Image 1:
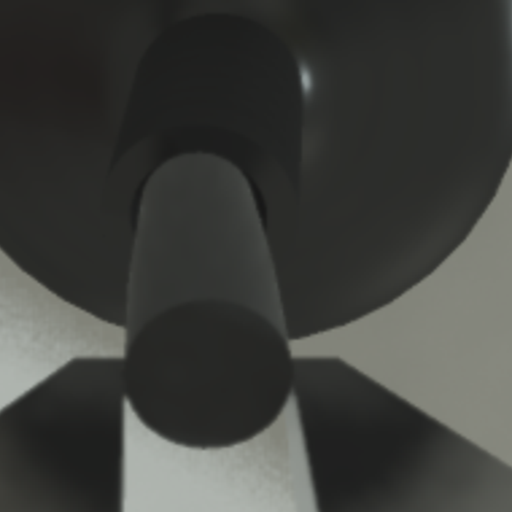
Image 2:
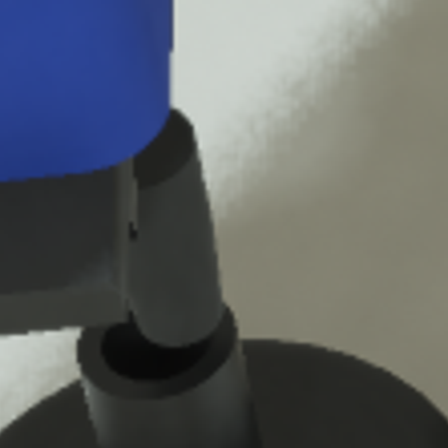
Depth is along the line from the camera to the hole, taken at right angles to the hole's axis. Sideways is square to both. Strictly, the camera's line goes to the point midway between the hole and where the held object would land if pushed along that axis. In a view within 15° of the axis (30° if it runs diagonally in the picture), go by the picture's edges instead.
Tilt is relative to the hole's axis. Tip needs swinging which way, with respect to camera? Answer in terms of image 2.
Toward the camera.
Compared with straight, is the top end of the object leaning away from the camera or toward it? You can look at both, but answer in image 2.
Toward
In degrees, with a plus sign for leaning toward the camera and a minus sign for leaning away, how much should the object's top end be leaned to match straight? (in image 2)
-5°
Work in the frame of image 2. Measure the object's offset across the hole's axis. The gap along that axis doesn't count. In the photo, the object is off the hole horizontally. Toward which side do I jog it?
The left side
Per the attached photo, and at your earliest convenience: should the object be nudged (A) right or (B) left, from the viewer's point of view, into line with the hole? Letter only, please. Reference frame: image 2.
B
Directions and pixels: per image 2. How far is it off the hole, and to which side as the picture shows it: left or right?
3.2 mm to the right
